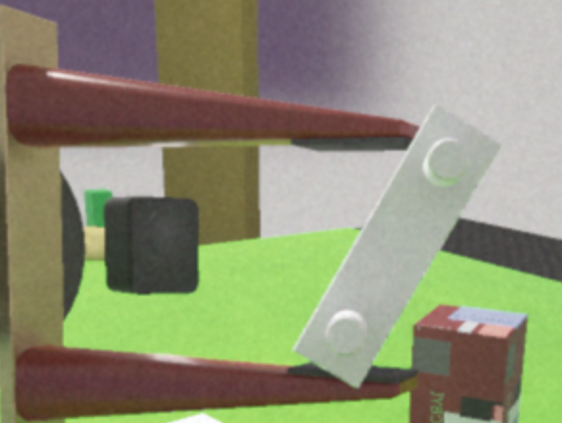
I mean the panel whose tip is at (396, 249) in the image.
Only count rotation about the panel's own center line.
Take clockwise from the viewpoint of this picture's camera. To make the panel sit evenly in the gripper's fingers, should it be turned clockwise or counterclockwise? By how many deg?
Counterclockwise, 29 degrees
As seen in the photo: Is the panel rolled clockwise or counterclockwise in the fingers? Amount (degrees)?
Clockwise, 29 degrees
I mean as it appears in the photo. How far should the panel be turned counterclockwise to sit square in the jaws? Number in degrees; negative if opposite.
29
